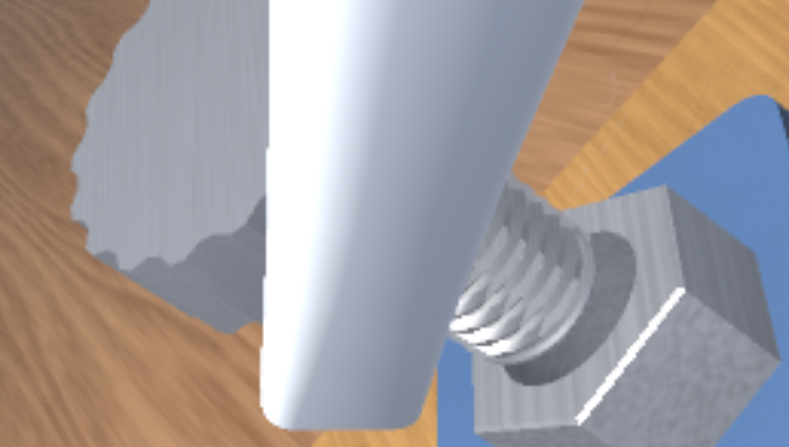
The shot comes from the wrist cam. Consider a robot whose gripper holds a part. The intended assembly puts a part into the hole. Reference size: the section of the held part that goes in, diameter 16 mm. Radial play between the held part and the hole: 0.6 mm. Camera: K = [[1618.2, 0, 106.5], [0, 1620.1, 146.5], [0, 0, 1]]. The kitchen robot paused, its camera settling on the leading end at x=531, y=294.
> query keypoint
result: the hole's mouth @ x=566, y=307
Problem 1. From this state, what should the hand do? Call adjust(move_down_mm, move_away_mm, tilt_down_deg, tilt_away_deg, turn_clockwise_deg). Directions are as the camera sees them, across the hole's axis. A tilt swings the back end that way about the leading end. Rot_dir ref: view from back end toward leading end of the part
adjust(-0.9, -0.8, 0, 12, 0)
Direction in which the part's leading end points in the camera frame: [0.74, 0.49, 0.46]
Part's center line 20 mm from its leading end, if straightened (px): x=374, y=180
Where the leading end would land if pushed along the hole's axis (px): x=557, y=312
